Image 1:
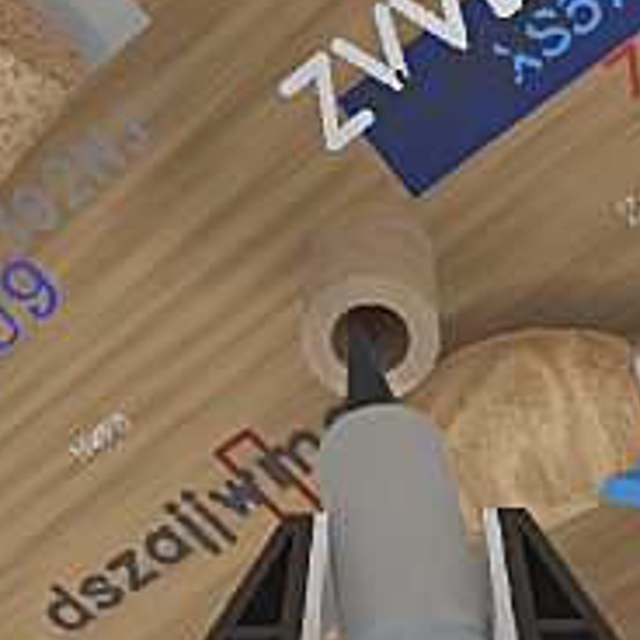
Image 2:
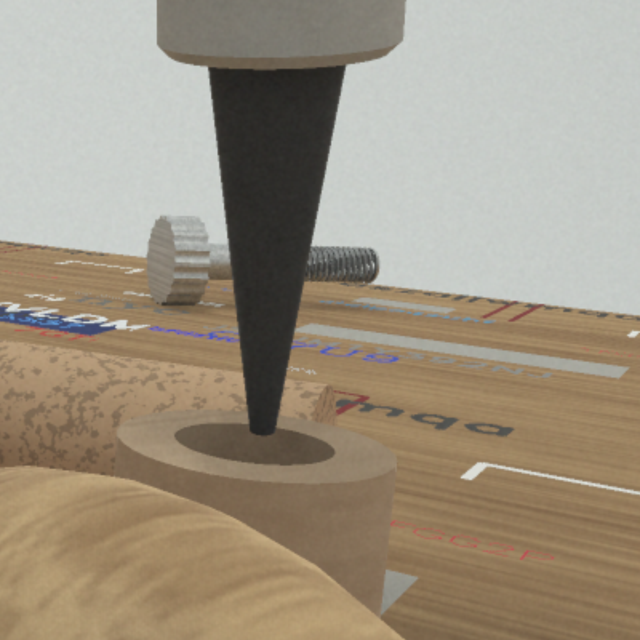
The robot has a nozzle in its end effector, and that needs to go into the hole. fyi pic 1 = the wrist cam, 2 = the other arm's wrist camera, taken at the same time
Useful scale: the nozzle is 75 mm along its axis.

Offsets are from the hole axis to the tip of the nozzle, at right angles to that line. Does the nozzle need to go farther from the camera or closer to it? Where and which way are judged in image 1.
Farther from the camera, by 2.2 mm.
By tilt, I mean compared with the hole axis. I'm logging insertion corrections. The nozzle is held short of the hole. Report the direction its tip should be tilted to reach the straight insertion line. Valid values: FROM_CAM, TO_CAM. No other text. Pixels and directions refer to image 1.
FROM_CAM
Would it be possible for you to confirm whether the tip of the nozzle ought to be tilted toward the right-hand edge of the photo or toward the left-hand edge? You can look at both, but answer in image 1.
It ought to be tilted toward the right-hand edge.
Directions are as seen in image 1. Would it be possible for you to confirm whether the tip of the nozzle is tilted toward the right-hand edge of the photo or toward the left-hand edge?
It is tilted toward the left-hand edge.
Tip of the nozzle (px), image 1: (355, 328)
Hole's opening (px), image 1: (370, 340)
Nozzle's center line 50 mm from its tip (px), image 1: (395, 529)
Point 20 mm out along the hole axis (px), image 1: (369, 397)
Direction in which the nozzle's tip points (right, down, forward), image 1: [-0.14, -0.64, 0.75]
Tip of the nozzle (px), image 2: (262, 430)
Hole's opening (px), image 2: (253, 442)
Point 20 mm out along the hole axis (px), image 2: (274, 210)
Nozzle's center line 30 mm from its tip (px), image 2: (275, 90)
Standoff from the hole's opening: 0.4 mm
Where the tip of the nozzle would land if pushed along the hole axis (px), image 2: (262, 434)
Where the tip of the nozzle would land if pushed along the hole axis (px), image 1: (355, 327)
